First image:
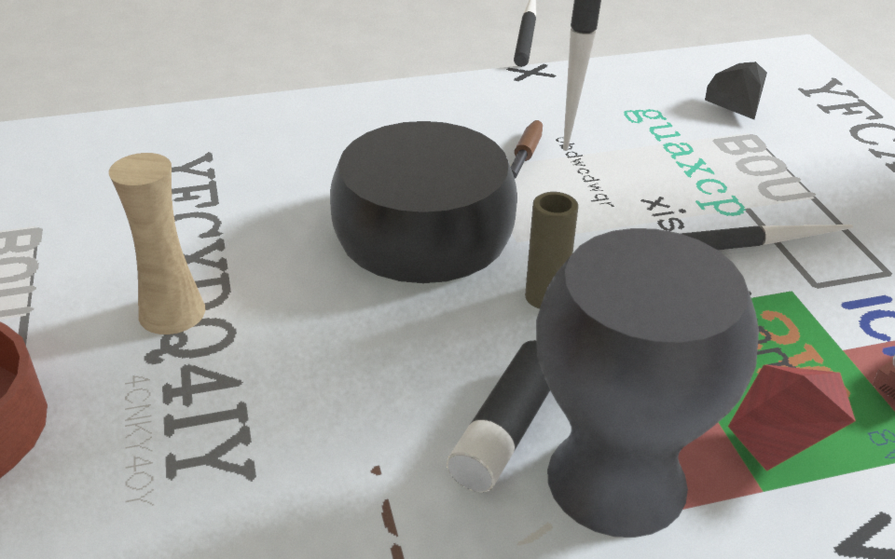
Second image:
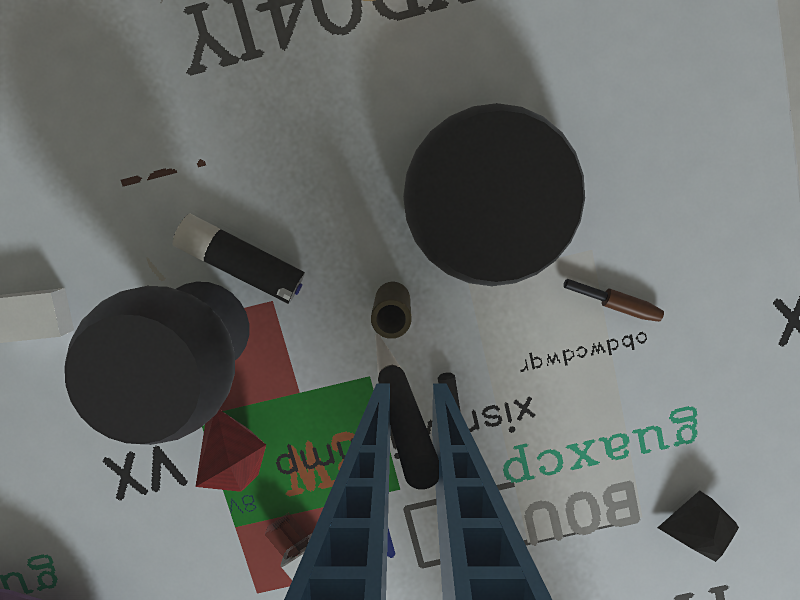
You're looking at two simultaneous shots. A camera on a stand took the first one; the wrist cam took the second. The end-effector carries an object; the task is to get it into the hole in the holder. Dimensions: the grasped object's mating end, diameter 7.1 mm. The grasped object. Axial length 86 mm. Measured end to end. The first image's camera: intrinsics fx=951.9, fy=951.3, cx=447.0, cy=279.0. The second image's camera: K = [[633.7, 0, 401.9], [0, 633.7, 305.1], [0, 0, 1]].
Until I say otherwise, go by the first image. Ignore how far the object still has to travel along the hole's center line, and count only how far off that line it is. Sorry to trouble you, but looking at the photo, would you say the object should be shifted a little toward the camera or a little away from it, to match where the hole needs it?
away
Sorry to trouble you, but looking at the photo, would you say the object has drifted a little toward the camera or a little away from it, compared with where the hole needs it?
toward
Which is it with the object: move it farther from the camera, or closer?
Move it farther from the camera, 3.7 mm.
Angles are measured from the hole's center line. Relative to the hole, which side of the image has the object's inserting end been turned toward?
Left
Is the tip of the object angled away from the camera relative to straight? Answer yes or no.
no
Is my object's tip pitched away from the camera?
No.
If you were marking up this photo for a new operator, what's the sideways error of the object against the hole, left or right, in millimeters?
Right, 1.2 mm
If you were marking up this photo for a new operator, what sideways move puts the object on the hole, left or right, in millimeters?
Left, 1.2 mm
